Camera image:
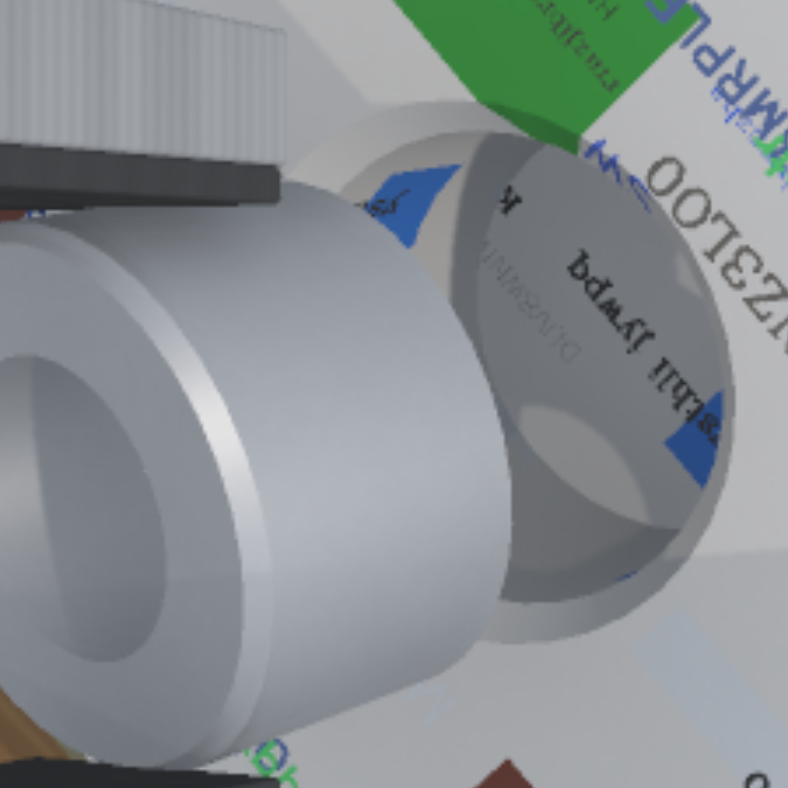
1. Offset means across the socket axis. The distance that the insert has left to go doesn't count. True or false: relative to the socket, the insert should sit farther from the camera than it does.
False

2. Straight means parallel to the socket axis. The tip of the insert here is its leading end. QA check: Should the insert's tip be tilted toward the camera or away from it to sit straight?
The tip should be tilted 16° away from the camera.

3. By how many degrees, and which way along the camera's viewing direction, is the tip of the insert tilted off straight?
16° toward the camera

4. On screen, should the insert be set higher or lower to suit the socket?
higher

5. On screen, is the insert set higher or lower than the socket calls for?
lower
